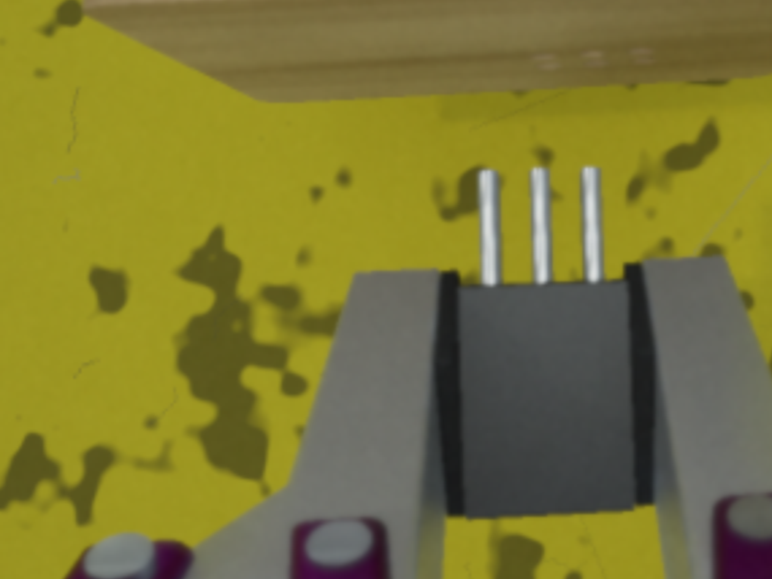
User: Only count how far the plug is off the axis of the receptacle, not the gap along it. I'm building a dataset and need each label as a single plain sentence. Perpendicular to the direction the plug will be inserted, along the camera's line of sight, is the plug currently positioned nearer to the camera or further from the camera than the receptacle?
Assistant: It is positioned nearer to the camera.

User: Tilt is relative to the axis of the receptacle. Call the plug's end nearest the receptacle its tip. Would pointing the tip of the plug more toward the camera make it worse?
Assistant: Yes

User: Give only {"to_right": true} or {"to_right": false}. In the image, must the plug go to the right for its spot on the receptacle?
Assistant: {"to_right": true}

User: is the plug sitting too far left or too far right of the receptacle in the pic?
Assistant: too far left

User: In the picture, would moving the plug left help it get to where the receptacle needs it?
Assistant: No
